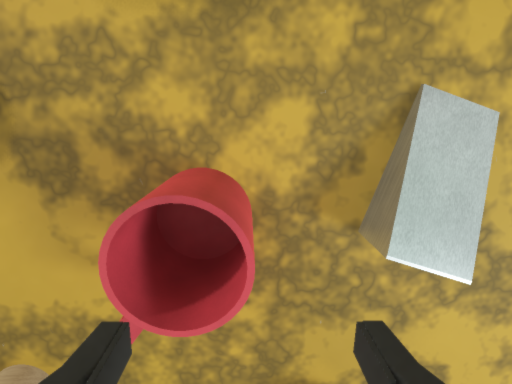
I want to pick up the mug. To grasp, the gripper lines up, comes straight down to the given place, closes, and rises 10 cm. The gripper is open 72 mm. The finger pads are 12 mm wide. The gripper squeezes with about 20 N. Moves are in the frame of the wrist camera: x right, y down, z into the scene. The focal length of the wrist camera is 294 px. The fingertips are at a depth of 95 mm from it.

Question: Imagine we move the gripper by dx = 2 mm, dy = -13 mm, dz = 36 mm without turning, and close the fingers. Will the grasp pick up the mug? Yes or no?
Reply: No
